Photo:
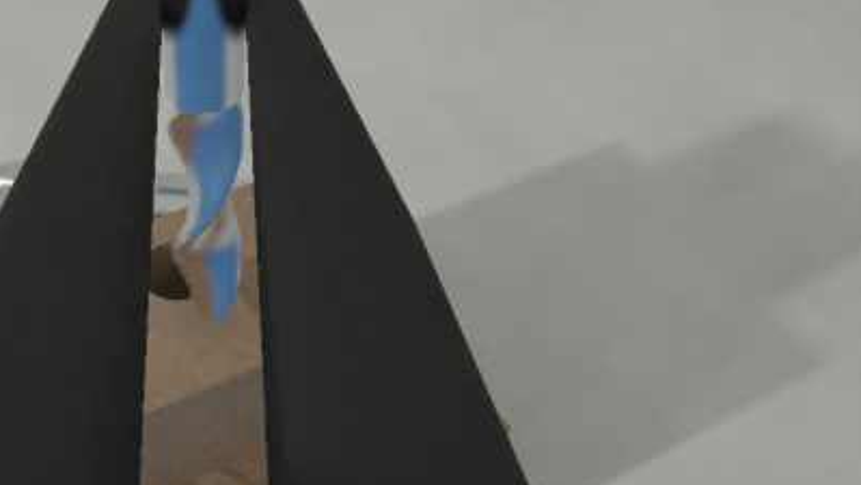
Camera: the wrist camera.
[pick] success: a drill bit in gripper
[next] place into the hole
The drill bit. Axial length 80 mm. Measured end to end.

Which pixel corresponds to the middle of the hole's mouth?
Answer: (176, 270)
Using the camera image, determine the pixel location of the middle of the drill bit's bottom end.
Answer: (207, 295)
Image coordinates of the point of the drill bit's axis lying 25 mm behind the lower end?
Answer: (205, 186)
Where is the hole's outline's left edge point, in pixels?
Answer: (139, 270)
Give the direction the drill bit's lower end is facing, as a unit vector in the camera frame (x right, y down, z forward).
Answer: [0.01, 0.74, 0.67]
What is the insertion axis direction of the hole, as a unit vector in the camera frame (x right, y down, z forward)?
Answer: [0.00, 0.74, 0.67]
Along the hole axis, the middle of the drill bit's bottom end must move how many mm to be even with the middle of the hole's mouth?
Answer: 3.8 mm
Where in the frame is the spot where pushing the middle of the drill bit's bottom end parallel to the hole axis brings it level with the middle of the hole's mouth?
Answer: (207, 311)
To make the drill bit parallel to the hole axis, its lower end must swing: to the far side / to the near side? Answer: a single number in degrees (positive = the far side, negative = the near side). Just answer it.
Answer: 0
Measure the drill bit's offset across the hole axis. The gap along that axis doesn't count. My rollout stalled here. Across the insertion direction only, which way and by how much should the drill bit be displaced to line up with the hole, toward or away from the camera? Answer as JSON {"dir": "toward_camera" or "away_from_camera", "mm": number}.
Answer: {"dir": "away_from_camera", "mm": 7.9}
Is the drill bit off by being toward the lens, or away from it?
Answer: Toward the lens, 7.9 mm.
